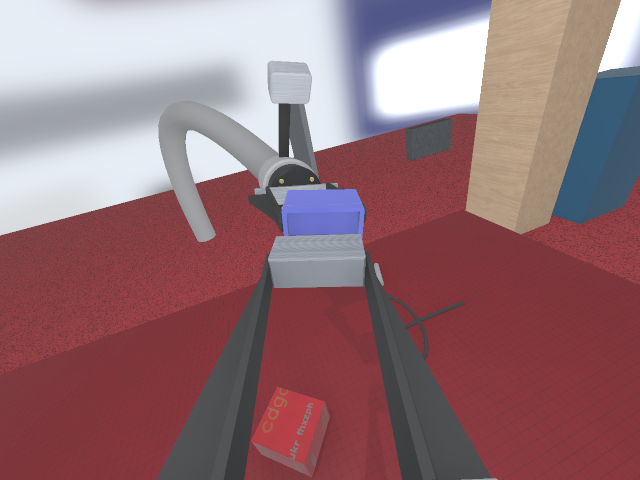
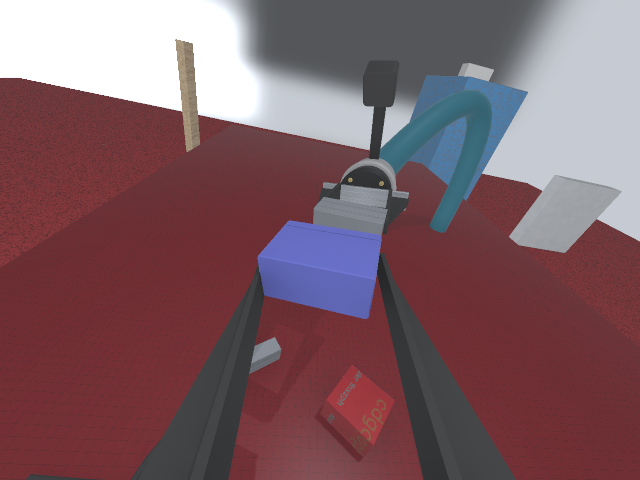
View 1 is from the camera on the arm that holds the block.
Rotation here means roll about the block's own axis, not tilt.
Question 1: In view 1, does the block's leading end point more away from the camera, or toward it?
Away
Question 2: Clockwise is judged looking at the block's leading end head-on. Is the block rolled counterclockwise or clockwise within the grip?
Clockwise
